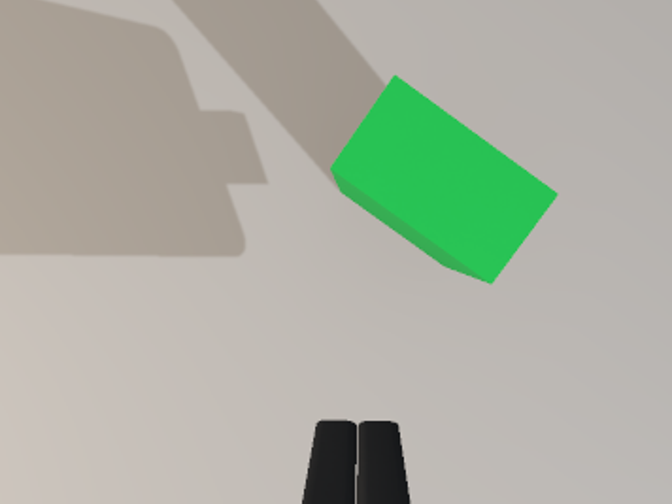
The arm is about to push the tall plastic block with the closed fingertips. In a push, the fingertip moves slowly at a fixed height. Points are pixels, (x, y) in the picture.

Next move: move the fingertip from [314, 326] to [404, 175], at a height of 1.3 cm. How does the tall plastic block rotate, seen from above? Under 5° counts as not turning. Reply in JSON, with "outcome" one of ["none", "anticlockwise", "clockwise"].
{"outcome": "clockwise"}
